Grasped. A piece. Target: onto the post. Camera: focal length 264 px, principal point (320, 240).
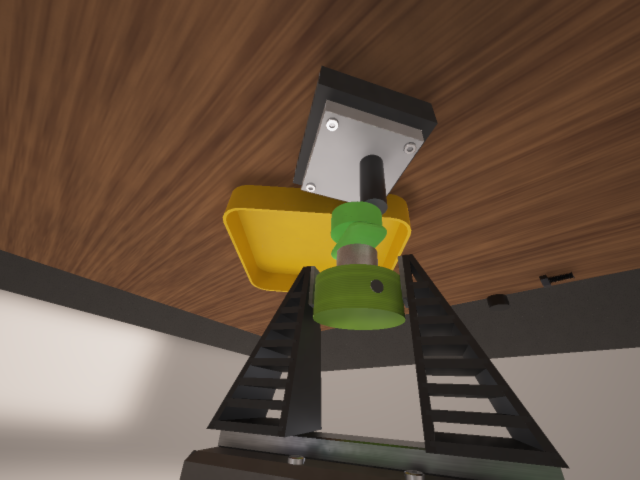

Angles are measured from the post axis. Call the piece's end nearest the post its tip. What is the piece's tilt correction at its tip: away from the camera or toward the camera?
The tip needs 6° away from the camera.

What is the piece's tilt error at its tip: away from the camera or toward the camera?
The tip is off by 6° toward the camera.

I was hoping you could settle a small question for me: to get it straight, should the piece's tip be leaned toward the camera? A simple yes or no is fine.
No

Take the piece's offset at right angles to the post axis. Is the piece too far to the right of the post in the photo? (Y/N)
N

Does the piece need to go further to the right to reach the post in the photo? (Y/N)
Y

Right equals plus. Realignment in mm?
9 mm
